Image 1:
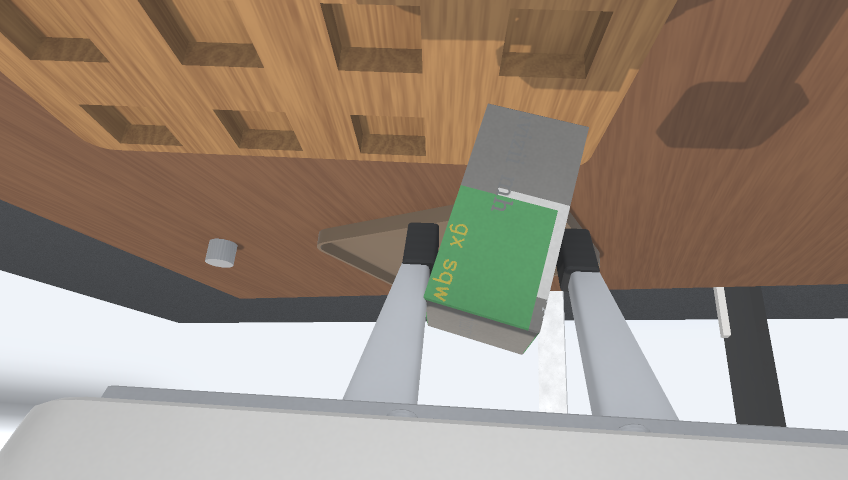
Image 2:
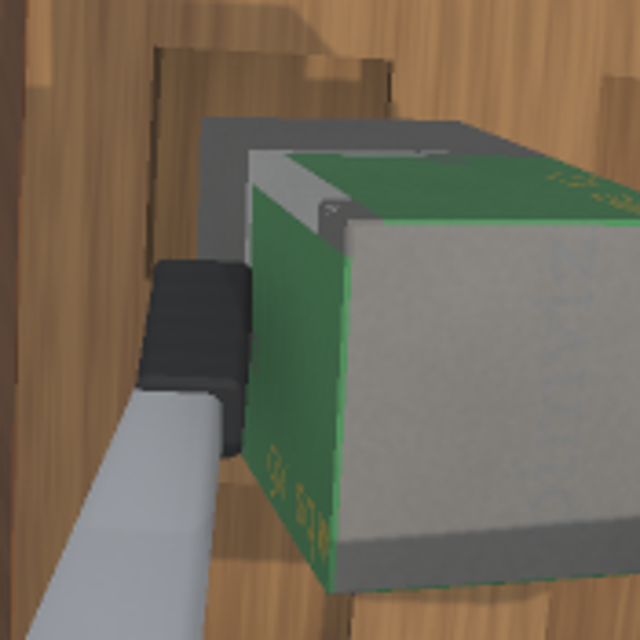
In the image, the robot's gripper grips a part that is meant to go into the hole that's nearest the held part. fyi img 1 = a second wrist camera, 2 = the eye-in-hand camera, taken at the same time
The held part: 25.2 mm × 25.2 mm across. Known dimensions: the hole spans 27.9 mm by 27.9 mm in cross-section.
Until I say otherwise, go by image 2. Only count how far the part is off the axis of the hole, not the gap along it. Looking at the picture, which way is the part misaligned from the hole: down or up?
Down
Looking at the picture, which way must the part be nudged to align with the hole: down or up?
Up
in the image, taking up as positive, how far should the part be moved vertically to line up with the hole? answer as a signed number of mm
+3.1 mm
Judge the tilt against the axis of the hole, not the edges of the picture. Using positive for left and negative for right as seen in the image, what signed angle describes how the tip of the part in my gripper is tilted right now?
14°
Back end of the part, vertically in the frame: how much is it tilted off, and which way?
2°, down
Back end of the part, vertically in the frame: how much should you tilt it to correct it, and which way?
2°, up
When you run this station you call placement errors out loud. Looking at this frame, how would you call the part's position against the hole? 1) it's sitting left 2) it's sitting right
2
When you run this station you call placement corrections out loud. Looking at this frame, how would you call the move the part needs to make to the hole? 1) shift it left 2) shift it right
1
